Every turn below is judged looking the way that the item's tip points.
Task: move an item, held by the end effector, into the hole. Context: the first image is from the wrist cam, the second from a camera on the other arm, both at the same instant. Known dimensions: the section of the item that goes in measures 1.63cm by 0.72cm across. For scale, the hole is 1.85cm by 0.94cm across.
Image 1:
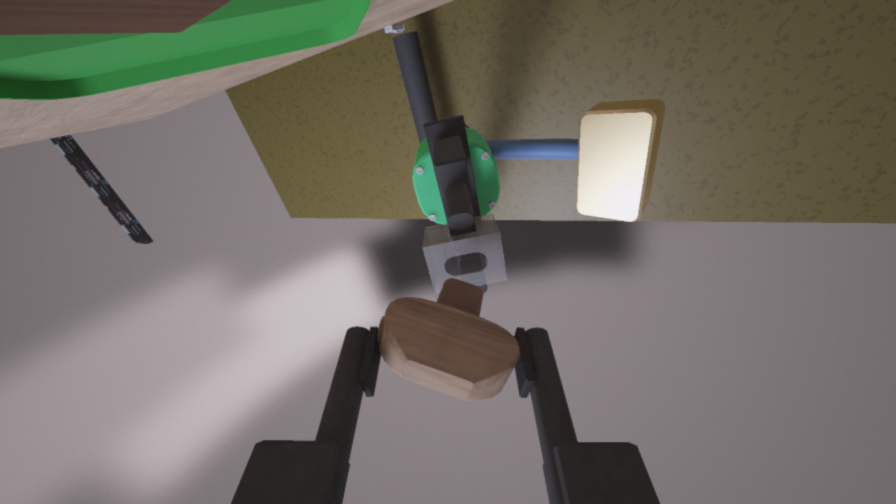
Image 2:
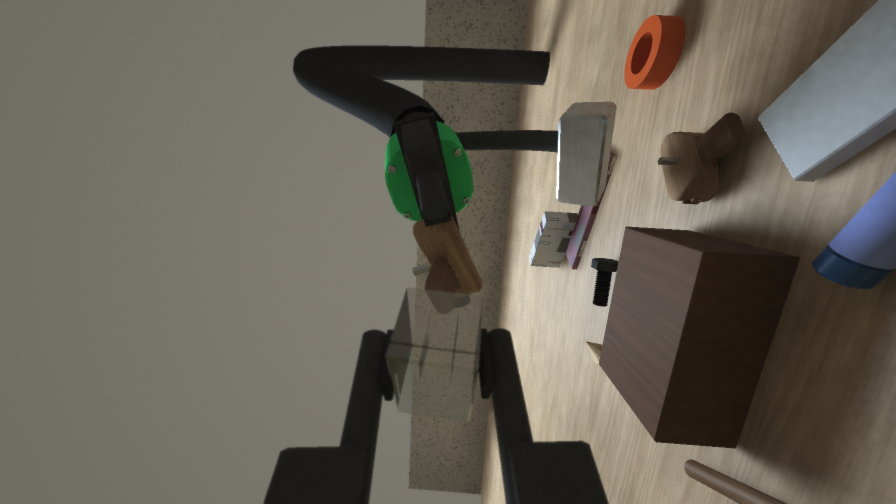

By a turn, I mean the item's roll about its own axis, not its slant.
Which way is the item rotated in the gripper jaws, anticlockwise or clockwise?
clockwise
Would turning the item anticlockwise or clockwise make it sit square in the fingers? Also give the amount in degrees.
13.9° anticlockwise
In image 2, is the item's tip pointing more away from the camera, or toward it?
toward
